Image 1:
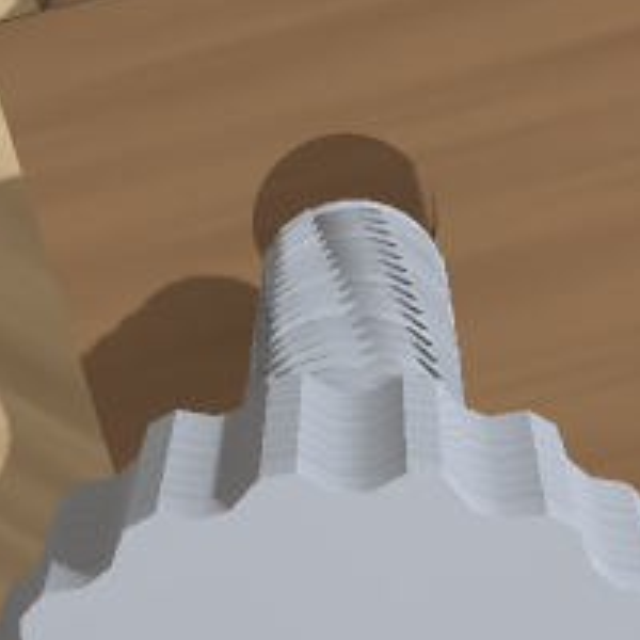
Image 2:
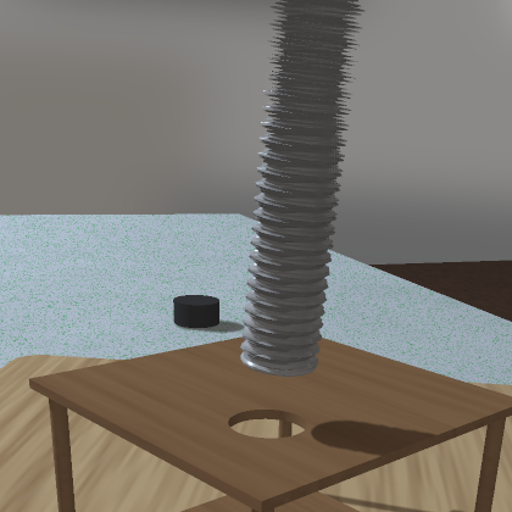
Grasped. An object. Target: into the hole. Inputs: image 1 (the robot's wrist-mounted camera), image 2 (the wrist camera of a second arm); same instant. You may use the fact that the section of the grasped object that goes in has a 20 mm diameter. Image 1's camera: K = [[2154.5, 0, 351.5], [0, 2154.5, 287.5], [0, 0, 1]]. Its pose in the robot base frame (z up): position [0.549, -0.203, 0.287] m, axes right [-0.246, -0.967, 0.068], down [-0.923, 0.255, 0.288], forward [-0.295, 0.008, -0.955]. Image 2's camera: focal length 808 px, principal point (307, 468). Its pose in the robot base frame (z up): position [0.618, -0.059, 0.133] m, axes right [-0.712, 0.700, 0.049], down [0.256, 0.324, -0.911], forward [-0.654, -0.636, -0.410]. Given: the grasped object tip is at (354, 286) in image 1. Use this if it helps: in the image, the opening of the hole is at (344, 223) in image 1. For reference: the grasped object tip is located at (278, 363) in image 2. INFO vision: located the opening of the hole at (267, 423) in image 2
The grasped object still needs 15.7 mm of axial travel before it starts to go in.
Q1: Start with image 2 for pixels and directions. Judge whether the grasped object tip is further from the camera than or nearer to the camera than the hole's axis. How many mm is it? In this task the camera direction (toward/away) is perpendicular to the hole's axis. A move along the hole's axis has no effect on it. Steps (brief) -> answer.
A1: Image 2: tip at (278, 363), hole at (267, 423)
Image 1: tip at (354, 286), hole at (344, 223)
Let g be the gap along the axis, d the offset away from image 2's camera, and s the offset to the right in image 2
s ≈ 2.2 mm
In image 2 it looks 15.1 mm out along the axis: 0.93 g + 0.36 d = 15.1
In image 1 it looks -0.6 mm across the axis (right is positive): 0.74 d - 0.67 s = -0.6
Solving: g = 15.8 mm, d = 1.2 mm
So: Further, 1.2 mm

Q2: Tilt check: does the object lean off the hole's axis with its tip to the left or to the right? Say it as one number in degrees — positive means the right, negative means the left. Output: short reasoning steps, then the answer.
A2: Tip at (278, 363)
50 mm back along its center line: (301, 152)
If it were straight, that would be at (286, 149)
The difference has a component of 15.6 px to the right
At about 4.45 px/mm, that's 15.6 / 4.45 = 3.5 mm
Its rear end leans asin(3.5 / 50) = 4° that way, so its tip points to the left
So: -4

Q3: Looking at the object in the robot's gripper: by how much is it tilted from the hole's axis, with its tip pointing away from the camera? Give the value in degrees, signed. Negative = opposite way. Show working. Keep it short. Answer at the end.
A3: If it were straight, the object would be seen about 73° from end-on
It's seen about 71° from end-on
Its rear end leans 73 - 71 = 2° nearer to the camera, so its tip points further from the camera
So: +2
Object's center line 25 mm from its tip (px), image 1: (353, 374)
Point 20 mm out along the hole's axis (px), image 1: (357, 274)
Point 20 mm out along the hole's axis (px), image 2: (270, 347)
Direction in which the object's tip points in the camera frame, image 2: [-0.12, 0.89, 0.44]
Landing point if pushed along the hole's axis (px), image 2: (276, 421)
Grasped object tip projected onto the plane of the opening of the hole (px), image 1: (344, 245)
